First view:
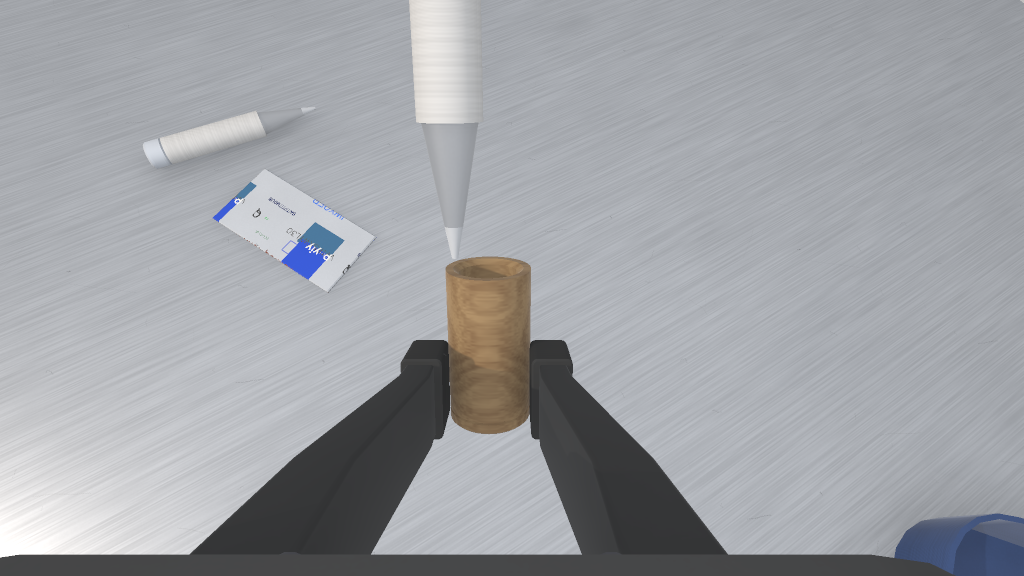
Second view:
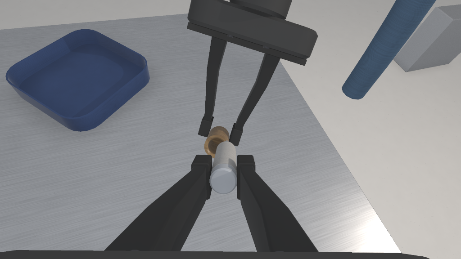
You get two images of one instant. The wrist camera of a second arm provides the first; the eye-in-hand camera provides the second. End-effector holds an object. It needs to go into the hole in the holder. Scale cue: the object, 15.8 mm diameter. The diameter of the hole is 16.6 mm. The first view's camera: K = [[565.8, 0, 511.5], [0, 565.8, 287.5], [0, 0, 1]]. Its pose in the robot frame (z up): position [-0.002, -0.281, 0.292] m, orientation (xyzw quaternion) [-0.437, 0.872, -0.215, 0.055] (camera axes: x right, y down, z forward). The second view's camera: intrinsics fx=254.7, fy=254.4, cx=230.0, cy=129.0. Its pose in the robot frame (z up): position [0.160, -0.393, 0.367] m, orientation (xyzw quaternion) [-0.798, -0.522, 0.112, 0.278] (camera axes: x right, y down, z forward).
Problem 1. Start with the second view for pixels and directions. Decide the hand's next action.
Shift the object 9.0 mm left and 9.1 mm farther from the camera. Then slide it straight in.
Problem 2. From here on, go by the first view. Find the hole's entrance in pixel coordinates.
(488, 267)
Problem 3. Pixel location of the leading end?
(455, 257)
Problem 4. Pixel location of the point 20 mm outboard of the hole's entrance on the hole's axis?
(487, 195)
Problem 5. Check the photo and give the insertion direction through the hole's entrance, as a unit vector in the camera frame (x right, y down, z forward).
[0.00, 0.95, 0.32]
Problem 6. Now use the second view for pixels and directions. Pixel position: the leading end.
(226, 141)
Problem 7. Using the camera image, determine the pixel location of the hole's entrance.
(216, 146)
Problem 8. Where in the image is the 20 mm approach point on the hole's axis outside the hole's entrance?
(214, 152)
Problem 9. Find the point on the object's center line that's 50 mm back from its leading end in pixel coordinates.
(225, 156)
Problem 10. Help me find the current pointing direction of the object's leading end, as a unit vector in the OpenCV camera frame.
[0.01, -0.19, 0.98]
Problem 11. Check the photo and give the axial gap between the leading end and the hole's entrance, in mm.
5.5 mm
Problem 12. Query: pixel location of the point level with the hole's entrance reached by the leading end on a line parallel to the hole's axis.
(227, 139)
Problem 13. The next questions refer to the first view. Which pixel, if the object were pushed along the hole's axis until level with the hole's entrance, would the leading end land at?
(455, 278)
